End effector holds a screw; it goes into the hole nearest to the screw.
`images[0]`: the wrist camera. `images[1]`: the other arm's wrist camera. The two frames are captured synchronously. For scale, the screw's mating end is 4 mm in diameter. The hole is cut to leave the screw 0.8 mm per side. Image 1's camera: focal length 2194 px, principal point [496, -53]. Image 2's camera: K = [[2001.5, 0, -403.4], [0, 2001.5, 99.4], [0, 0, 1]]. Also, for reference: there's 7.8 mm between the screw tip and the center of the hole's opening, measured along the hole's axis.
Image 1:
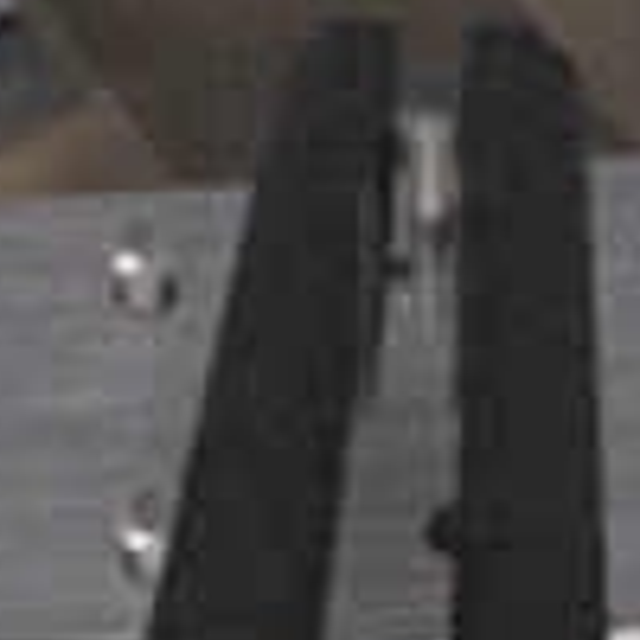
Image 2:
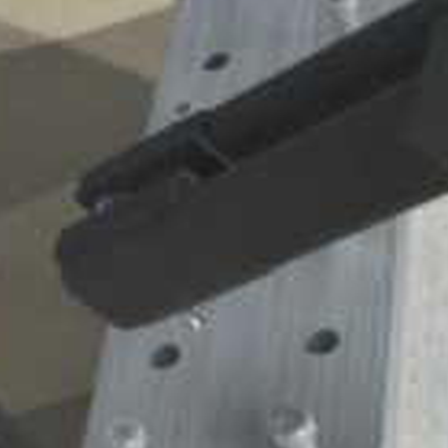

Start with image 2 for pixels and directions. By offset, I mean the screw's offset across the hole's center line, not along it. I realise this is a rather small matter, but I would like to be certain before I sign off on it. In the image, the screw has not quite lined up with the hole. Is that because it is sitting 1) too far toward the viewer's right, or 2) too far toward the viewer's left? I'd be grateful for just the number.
1
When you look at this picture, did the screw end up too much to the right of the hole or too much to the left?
right
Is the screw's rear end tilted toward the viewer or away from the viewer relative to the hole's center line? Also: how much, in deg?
Can't tell exactly from this view: somewhere between 21° toward and 21° away. A closer look or another angle would help.
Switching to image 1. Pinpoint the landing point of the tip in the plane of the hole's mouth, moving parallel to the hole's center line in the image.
[424, 354]
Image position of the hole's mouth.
[420, 271]
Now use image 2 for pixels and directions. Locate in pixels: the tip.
[200, 321]
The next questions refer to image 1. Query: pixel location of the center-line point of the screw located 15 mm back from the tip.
[429, 200]
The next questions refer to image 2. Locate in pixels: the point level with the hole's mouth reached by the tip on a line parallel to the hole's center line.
[215, 354]
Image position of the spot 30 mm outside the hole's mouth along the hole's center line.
[102, 226]
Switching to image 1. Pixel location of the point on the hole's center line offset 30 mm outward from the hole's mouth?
[442, 92]
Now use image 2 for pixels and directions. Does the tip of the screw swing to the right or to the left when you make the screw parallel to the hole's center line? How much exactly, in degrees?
Can't tell exactly from this view: probably between 29° left and 12° right. I'd look again from closer, or from another side.
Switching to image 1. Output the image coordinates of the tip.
[430, 313]
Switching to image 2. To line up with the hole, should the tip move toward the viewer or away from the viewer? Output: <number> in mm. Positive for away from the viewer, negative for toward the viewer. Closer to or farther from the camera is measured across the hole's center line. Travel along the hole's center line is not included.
4
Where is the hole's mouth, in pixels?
[164, 356]
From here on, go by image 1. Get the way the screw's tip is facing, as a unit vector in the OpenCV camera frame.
[-0.02, 0.74, 0.67]
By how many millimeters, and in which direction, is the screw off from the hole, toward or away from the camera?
8 mm toward the camera
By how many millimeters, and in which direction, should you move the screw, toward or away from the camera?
8 mm away from the camera
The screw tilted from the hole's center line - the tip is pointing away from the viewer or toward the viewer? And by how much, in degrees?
Toward, 9°
